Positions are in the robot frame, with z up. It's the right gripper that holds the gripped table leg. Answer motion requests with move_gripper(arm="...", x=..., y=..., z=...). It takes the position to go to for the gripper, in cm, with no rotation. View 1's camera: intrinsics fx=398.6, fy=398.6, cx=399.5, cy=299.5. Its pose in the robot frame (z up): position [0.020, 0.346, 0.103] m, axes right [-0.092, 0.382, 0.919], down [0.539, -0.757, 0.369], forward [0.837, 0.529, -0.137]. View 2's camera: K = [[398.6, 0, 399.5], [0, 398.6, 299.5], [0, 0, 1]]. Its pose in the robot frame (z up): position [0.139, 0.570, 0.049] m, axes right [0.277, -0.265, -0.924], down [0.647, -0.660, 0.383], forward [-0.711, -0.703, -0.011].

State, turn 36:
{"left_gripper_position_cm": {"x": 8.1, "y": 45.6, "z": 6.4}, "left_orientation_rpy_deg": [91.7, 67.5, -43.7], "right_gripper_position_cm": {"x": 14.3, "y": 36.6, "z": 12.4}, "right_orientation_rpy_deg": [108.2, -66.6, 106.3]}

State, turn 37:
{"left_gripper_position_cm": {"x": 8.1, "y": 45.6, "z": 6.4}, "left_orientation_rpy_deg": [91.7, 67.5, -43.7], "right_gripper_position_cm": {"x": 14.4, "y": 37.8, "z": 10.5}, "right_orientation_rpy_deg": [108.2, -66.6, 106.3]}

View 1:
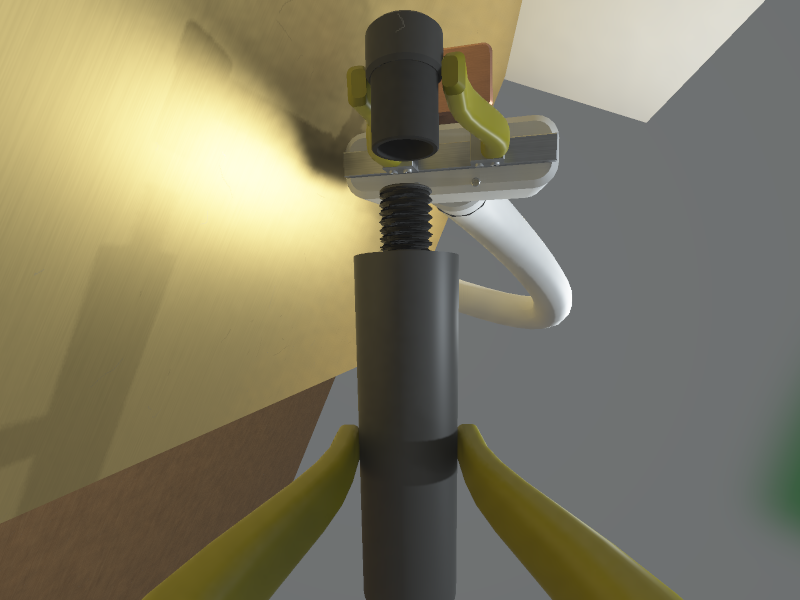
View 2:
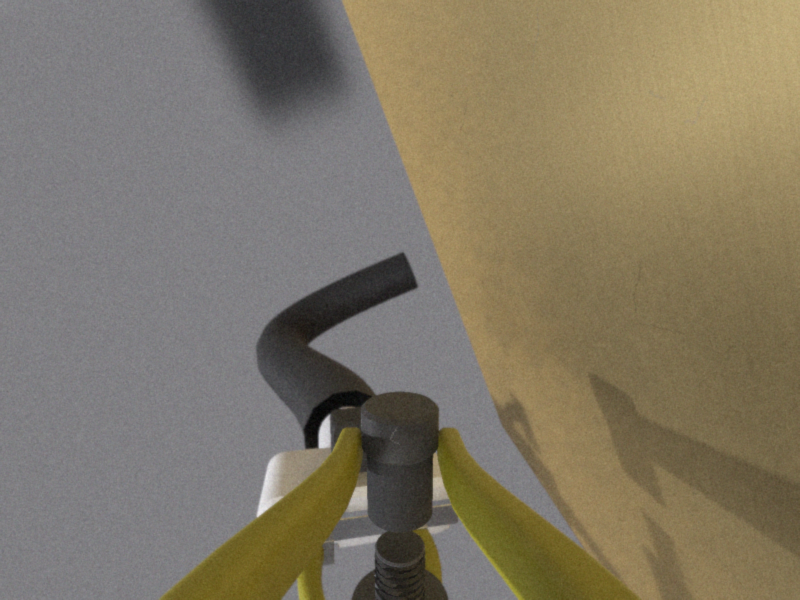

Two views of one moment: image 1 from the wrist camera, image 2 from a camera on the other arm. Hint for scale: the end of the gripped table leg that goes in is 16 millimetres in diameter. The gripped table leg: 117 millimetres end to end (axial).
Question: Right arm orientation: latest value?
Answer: [108.2, -66.6, 106.3]

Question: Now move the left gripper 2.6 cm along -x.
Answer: move_gripper(arm="left", x=5.5, y=45.6, z=6.4)

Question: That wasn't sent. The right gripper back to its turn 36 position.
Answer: move_gripper(arm="right", x=14.3, y=36.6, z=12.4)

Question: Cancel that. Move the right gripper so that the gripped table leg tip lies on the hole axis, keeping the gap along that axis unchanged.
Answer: move_gripper(arm="right", x=14.4, y=37.8, z=10.5)
